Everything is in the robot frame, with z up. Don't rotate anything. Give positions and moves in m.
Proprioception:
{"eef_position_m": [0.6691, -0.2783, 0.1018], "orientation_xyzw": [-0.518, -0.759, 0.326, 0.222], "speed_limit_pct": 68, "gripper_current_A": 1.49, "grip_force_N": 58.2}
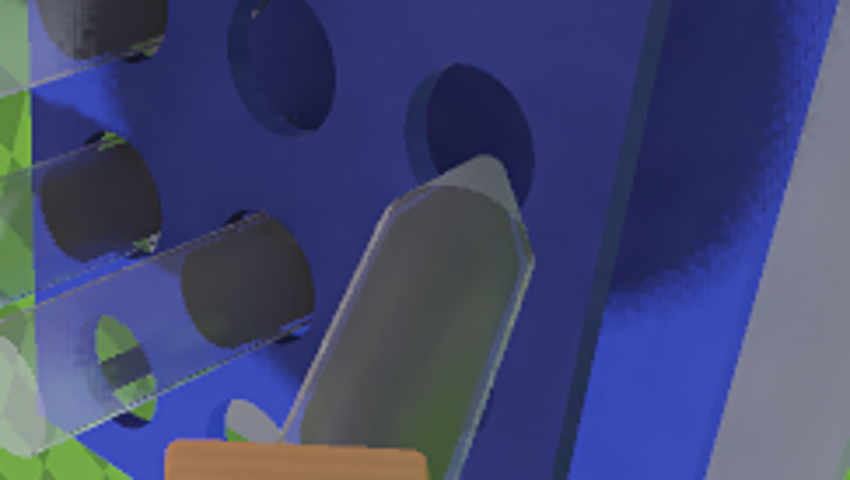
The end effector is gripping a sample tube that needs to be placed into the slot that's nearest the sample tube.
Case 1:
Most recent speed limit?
68%

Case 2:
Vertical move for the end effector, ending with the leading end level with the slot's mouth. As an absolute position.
[0.6691, -0.2783, 0.0959]
